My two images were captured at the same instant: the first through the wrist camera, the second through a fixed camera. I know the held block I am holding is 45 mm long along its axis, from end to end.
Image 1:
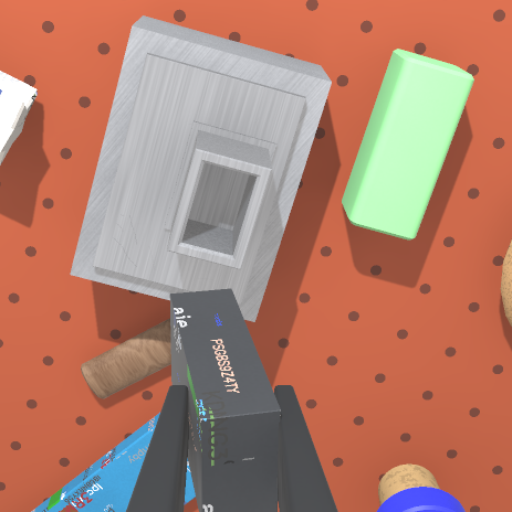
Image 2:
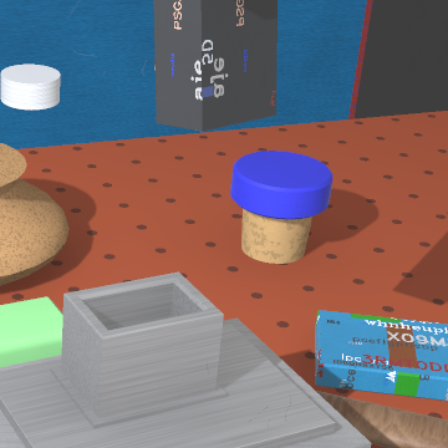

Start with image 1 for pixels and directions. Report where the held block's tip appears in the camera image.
[201, 335]

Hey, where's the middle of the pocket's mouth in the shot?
[218, 210]

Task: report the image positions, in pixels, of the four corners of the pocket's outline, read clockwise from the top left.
[204, 163], [257, 177], [232, 256], [181, 243]

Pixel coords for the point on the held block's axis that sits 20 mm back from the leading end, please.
[216, 387]

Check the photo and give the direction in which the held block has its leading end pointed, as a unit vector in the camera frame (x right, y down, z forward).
[-0.19, -0.31, 0.93]

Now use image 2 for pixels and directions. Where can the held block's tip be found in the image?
[216, 119]

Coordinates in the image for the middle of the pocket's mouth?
[143, 302]

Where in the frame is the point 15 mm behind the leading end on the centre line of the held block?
[216, 50]

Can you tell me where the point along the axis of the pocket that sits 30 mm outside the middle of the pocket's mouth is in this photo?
[151, 184]

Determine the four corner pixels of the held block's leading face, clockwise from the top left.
[156, 123], [229, 108], [276, 115], [202, 131]

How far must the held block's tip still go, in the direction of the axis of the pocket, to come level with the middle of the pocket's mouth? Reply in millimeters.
43 mm

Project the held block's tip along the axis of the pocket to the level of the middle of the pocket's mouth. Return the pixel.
[200, 289]

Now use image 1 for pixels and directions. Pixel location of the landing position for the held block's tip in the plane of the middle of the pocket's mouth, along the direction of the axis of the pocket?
[206, 262]

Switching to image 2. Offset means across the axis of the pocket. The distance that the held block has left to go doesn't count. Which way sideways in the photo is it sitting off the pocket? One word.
right

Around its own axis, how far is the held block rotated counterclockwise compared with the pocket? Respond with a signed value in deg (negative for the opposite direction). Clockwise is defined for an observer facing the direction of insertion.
16

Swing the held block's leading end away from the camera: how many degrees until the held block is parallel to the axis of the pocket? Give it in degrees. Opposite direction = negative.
10

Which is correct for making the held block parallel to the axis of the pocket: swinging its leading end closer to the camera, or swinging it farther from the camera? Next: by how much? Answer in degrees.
10 deg farther

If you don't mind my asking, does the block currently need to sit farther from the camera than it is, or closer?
closer

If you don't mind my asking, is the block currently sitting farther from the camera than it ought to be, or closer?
farther

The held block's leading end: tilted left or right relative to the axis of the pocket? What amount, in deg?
5 deg right

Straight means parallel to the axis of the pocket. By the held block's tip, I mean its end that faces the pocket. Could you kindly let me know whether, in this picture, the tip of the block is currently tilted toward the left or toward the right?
The tip is tilted toward the right.
